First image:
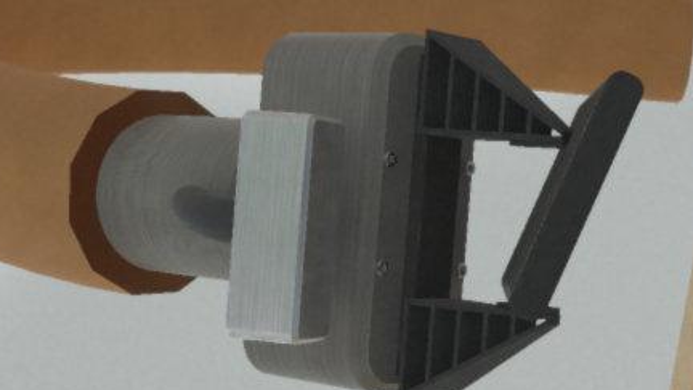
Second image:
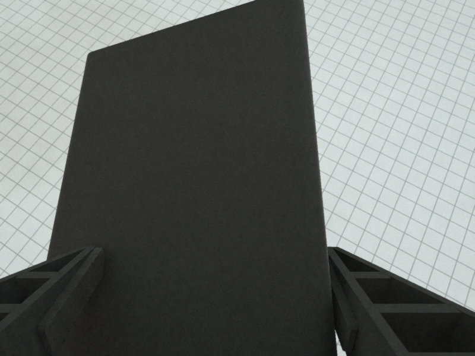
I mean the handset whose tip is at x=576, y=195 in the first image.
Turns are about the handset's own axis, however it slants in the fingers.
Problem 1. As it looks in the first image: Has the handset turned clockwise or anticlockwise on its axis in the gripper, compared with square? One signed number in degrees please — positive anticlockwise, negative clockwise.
-20

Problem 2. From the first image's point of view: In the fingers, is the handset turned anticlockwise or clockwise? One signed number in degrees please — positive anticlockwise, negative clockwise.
-20

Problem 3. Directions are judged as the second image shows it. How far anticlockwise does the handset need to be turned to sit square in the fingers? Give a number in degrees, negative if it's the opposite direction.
-20

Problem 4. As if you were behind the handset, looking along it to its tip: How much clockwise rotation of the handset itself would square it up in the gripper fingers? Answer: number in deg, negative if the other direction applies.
20
